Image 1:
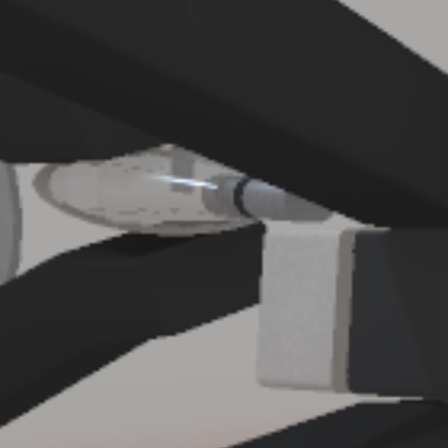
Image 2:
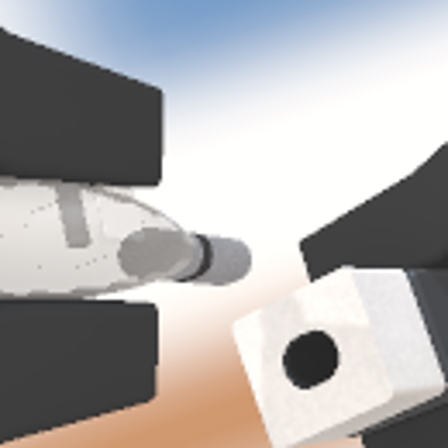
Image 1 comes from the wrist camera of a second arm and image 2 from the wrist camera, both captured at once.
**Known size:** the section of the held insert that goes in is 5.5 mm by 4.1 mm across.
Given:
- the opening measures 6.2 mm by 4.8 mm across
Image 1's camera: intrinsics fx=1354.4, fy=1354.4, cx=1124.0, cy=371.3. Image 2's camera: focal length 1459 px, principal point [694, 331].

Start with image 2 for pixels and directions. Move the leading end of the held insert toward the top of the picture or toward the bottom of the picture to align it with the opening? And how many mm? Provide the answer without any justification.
Down, 9.7 mm

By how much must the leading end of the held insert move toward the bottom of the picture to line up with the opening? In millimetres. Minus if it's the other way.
+9.7

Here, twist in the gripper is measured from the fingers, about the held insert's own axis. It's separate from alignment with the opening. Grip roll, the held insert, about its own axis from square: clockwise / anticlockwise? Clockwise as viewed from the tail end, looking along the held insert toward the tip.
Anticlockwise

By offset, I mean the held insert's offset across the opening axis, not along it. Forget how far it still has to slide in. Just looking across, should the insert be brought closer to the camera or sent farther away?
closer

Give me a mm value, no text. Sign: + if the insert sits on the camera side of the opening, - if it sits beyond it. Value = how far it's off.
-4.3

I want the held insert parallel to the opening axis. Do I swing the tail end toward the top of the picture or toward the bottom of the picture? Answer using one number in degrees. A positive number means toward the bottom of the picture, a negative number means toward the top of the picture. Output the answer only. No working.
+3
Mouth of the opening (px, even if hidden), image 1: [343, 313]
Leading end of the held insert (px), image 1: [310, 201]
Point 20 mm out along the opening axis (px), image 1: [209, 308]
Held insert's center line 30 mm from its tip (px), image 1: [117, 188]
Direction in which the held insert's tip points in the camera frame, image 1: [0.91, 0.10, -0.40]
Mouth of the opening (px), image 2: [310, 359]
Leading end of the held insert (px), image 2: [229, 262]
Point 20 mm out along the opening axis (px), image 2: [172, 370]
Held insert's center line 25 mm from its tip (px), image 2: [26, 239]
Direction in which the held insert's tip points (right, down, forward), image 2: [0.35, 0.03, 0.93]
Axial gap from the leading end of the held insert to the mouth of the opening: 6.4 mm
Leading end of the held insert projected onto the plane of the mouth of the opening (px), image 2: [271, 263]
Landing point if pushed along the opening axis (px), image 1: [355, 200]
